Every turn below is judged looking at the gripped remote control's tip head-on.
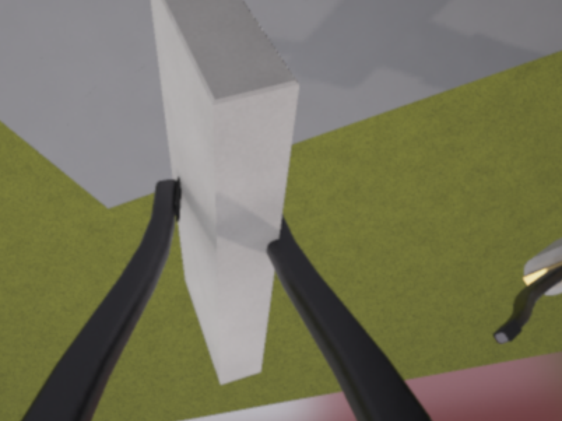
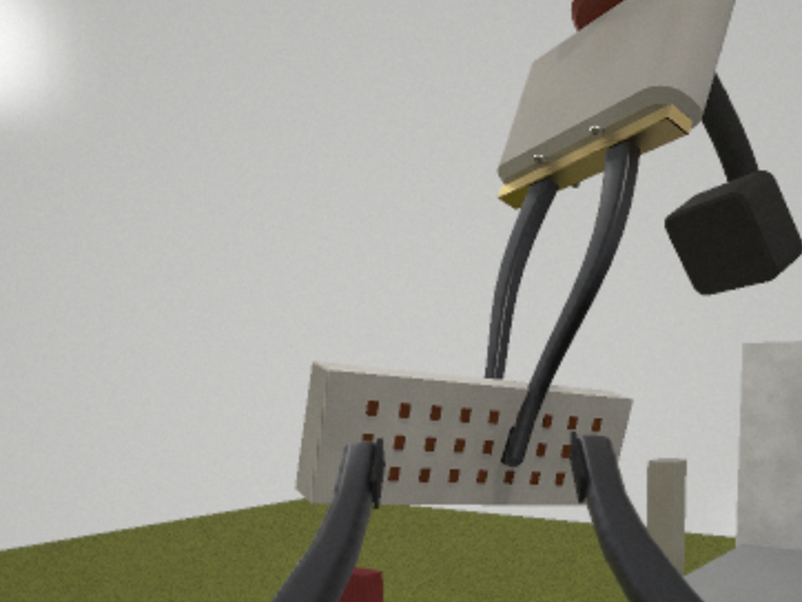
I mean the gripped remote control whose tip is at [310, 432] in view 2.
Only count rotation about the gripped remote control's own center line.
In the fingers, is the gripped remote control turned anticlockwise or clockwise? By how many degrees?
clockwise, 17.0°
